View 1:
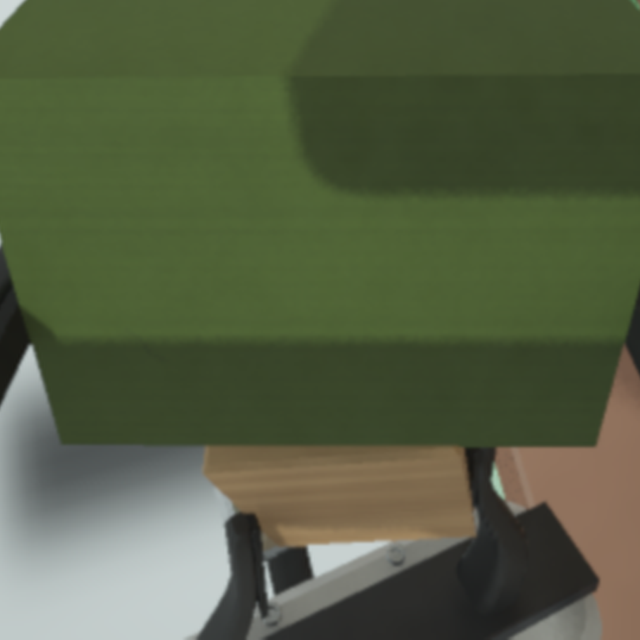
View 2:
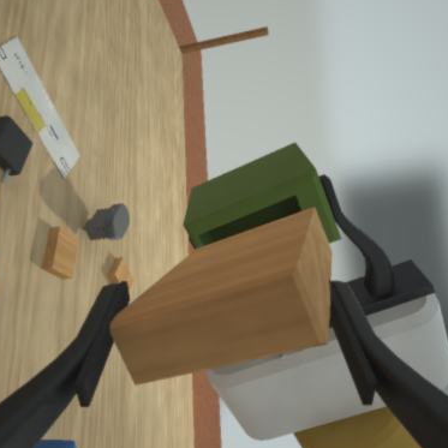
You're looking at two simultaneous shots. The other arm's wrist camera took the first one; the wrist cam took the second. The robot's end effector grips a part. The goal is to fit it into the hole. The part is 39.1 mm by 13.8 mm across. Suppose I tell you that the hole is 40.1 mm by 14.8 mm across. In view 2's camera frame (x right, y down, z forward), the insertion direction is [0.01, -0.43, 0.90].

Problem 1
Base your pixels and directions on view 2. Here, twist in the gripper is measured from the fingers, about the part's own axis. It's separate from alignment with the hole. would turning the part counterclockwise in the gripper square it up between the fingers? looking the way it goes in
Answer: no

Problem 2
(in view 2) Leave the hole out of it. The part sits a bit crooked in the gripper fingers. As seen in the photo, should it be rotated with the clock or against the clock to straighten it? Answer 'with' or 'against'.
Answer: with
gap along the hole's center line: 29 mm

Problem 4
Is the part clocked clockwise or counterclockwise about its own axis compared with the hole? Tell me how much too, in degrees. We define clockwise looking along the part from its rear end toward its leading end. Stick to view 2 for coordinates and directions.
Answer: counterclockwise, 1°

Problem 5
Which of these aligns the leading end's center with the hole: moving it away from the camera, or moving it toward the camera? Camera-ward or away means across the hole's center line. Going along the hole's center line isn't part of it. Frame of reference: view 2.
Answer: away

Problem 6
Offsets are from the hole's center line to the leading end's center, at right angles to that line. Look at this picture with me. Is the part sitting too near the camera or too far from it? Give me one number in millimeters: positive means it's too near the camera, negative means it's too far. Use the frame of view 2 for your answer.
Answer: +8 mm
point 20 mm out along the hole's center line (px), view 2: (257,257)
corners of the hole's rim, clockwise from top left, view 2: (198,235), (295,194), (309,227), (214,265)

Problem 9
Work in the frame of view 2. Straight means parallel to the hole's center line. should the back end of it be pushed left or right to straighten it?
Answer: right

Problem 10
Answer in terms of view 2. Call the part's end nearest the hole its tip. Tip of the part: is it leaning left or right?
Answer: Right.
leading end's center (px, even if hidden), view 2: (260,249)

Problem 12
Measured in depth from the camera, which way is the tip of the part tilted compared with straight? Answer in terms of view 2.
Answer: Away from the camera

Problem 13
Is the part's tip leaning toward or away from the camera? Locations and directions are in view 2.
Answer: It's leaning away from the camera.
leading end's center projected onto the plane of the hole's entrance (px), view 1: (324,273)
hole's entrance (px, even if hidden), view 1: (351,318)
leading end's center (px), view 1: (326,414)
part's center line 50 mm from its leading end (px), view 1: (373,501)
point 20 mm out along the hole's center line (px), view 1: (350,421)
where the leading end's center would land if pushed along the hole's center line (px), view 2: (253,211)
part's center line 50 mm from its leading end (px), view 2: (206,332)
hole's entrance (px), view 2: (253,231)

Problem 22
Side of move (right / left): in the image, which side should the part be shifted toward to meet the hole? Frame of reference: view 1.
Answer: Right

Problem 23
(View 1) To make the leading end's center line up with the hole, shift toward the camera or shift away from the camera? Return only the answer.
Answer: toward

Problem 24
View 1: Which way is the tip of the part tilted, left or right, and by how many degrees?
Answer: Left, 10 degrees
